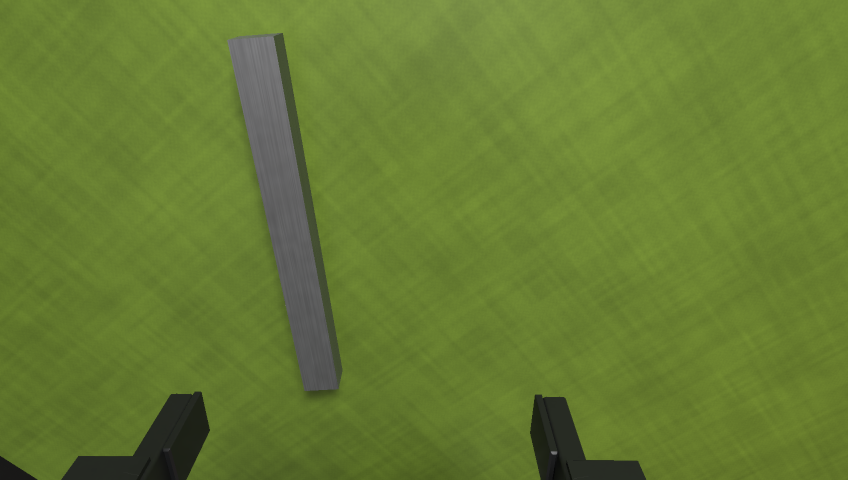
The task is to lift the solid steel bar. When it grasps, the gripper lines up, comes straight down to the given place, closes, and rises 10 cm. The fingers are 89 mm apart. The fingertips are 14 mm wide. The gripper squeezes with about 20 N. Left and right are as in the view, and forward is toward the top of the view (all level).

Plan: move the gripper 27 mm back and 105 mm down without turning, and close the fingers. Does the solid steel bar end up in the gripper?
No

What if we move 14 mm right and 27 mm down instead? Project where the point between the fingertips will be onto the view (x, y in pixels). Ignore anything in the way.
(420, 350)

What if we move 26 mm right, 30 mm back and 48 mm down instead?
(453, 380)
